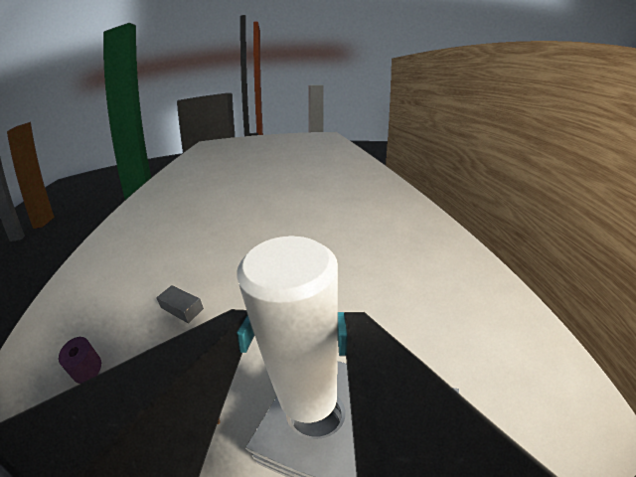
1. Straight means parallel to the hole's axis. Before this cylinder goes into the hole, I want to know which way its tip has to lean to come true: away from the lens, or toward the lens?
Toward the lens
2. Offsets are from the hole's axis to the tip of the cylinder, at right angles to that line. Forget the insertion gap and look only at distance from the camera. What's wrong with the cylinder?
Too close to the camera.
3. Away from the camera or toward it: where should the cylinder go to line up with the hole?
Away from it
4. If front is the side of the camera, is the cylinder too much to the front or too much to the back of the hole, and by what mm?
Too much to the front, 4 mm.
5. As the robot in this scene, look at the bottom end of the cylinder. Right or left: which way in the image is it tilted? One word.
right
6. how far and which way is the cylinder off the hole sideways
3 mm left
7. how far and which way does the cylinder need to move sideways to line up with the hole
3 mm right
